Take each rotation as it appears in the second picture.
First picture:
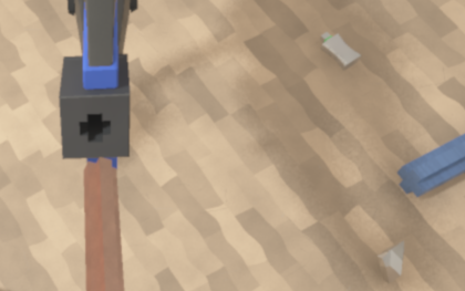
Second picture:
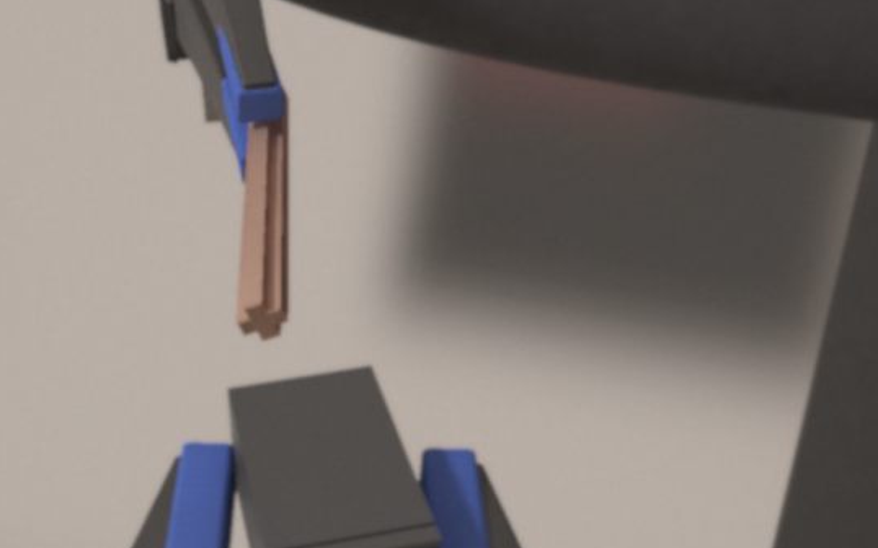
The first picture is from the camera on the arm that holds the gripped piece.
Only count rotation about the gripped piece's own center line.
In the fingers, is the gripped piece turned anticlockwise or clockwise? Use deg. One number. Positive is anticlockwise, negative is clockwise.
22
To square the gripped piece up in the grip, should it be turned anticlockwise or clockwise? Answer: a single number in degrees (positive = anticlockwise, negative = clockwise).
-22
